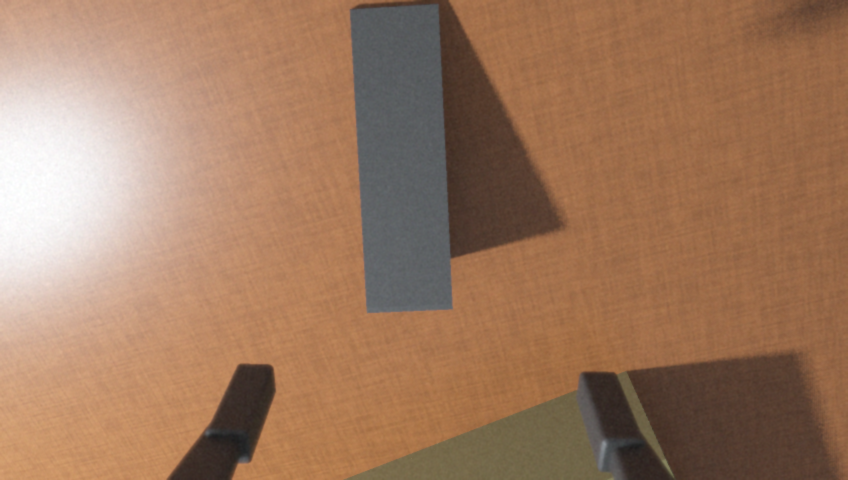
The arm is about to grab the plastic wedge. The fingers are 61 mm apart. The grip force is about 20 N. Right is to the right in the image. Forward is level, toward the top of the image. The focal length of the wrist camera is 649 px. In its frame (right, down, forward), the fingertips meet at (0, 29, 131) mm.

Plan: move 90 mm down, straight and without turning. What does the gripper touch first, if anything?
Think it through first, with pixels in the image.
Path of the gripper's tip: (426, 381) to (429, 212)
Height above the table: 114 mm to 24 mm
Nothing is in the way.
Answer: Nothing
